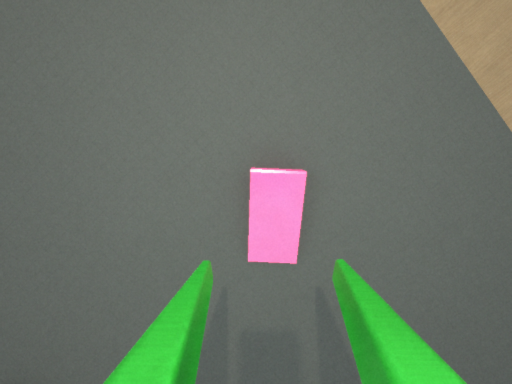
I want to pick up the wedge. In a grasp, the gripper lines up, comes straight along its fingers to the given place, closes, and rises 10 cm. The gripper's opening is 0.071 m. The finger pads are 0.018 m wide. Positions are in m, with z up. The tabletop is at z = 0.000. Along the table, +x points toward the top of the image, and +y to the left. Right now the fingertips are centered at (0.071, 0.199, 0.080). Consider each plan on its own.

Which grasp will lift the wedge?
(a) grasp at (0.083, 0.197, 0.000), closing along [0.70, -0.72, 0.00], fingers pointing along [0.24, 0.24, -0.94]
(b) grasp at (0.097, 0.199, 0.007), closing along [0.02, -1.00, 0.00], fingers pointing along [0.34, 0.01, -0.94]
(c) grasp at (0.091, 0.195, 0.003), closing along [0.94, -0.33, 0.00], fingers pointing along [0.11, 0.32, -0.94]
(b)
